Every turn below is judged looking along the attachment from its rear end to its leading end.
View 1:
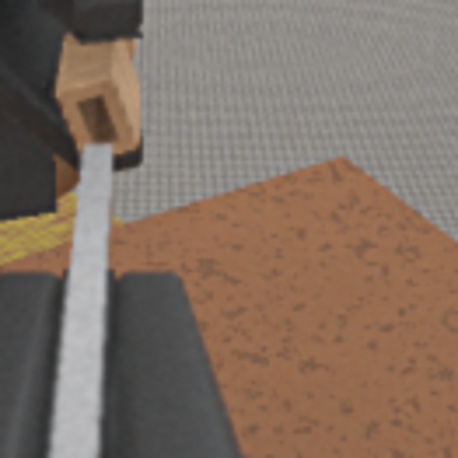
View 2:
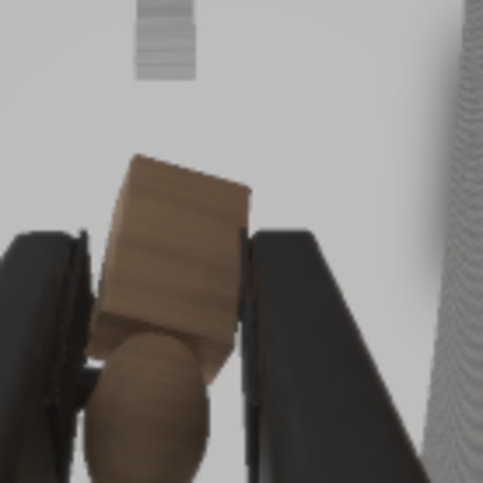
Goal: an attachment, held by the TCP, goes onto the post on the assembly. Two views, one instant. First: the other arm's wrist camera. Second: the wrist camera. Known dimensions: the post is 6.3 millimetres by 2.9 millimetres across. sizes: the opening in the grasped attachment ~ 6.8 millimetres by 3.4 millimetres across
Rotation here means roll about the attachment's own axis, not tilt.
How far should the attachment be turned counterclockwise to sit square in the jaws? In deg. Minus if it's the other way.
18
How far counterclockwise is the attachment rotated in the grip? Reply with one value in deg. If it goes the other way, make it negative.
-18
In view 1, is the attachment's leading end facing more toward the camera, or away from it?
Toward
